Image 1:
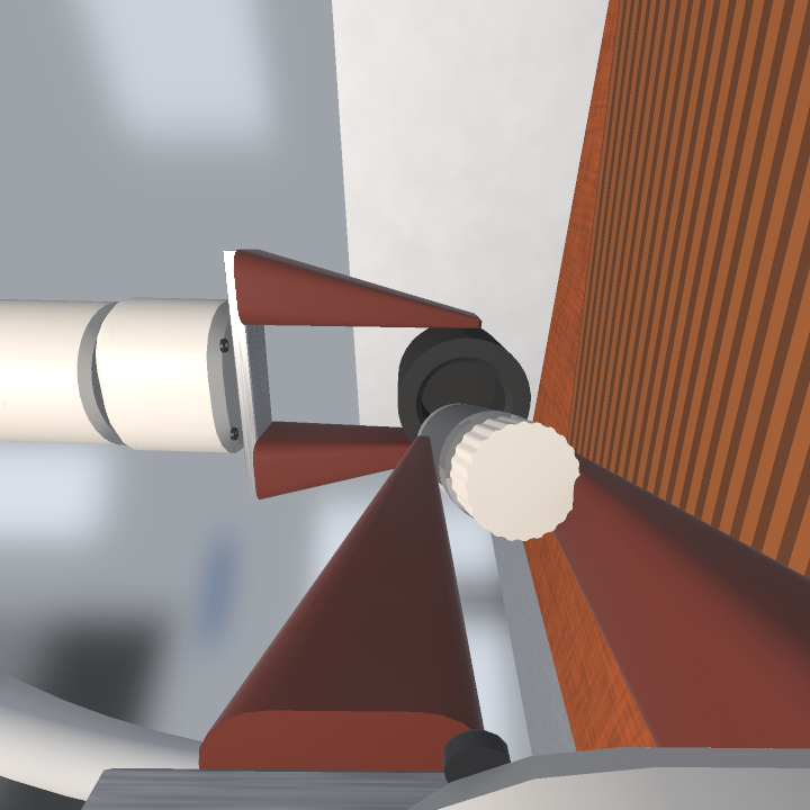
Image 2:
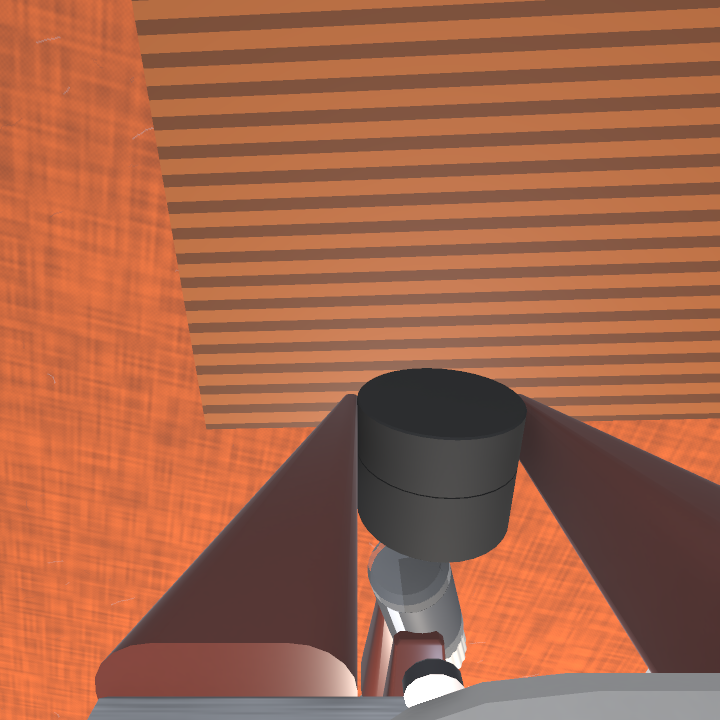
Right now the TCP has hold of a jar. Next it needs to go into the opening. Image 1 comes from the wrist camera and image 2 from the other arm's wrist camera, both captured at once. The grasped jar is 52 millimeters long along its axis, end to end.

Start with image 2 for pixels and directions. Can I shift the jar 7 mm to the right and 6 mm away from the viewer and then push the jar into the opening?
Not yet. Tilt the jar's back end 12.8 degrees to the left and 11.6 degrees toward the viewer, pivoting on its leading end. Then make that move, and push it straight in.
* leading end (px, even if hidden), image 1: (455, 444)
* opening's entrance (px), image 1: (464, 404)
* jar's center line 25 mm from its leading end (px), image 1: (481, 459)
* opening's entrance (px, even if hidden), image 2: (430, 504)
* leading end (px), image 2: (406, 560)
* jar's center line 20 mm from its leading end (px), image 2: (417, 595)
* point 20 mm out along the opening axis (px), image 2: (427, 553)
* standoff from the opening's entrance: 18 mm
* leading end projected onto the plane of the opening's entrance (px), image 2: (408, 514)
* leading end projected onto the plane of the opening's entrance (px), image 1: (450, 424)
